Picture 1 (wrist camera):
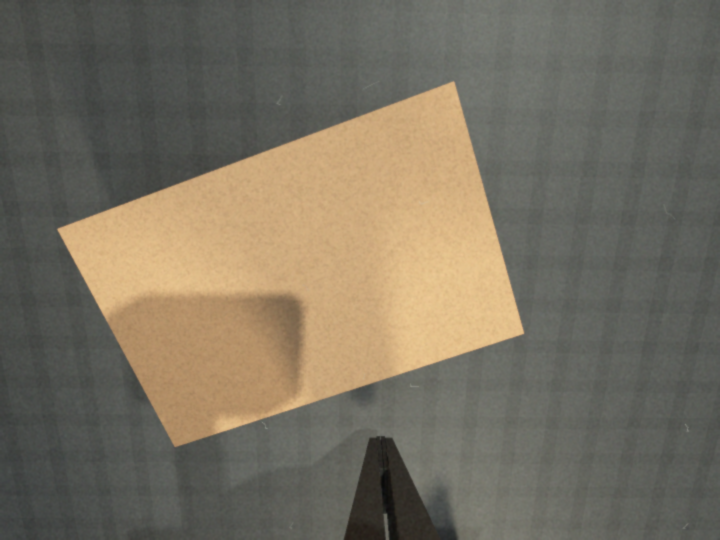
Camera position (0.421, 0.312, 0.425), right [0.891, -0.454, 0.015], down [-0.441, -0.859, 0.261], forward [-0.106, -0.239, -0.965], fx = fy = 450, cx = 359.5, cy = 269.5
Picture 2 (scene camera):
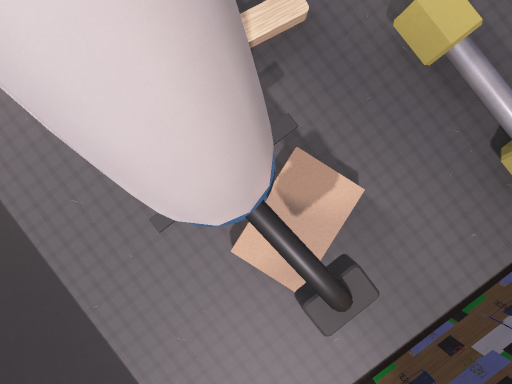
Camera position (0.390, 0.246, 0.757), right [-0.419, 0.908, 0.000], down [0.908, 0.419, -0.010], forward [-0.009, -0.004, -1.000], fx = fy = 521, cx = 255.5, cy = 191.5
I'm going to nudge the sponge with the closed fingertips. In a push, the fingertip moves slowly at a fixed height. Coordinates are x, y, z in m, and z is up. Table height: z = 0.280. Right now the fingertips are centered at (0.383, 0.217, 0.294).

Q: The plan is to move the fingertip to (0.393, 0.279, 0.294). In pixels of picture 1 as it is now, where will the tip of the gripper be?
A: (319, 289)

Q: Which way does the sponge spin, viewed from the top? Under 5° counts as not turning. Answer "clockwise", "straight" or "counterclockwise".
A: straight
